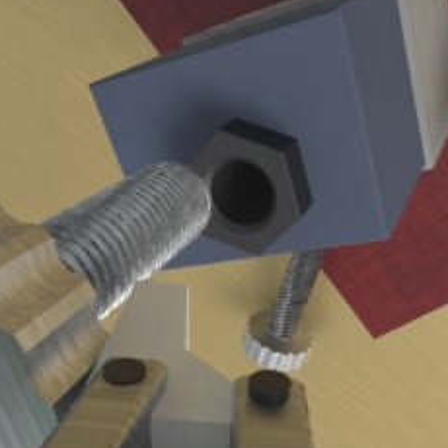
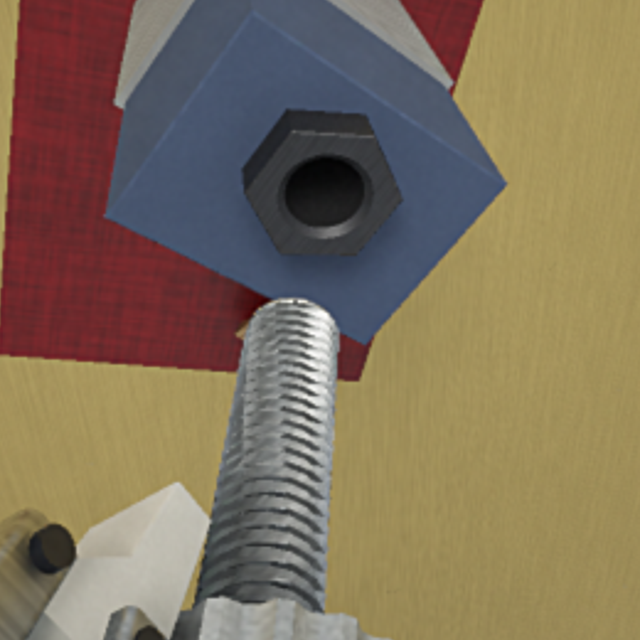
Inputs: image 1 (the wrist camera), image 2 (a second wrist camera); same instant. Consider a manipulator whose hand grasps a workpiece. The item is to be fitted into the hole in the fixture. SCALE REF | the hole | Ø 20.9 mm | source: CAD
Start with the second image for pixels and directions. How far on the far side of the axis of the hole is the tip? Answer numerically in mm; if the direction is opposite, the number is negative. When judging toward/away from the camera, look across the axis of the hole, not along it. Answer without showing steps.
6
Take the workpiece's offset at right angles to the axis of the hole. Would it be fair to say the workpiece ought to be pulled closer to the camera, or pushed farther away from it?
pulled
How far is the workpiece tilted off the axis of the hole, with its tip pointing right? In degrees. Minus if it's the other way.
9
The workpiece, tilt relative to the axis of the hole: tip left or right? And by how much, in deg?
Right, 9°
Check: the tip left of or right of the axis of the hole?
Left
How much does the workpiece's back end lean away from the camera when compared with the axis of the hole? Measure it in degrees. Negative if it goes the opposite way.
-2
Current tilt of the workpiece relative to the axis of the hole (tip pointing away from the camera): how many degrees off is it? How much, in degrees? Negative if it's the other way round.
2
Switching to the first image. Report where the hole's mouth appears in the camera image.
[238, 196]
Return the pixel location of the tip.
[173, 201]
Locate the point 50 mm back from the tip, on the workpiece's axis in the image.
[73, 271]
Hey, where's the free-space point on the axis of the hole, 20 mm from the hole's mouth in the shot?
[212, 220]
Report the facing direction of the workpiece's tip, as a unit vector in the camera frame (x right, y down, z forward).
[0.24, -0.45, 0.86]
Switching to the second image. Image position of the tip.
[293, 333]
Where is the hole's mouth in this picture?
[326, 197]
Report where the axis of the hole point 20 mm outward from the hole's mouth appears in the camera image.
[336, 238]
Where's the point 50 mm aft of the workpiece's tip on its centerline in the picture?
[270, 519]
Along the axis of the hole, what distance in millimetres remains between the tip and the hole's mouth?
44 mm
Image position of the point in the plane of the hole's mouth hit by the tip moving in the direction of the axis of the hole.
[276, 227]
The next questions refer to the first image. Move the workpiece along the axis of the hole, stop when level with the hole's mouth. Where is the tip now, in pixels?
[240, 148]
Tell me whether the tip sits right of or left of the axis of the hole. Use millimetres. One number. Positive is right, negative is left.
1
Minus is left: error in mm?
1 mm
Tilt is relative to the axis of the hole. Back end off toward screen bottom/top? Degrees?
Toward screen top, 7°
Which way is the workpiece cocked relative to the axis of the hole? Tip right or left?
Left
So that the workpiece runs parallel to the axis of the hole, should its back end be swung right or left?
Left
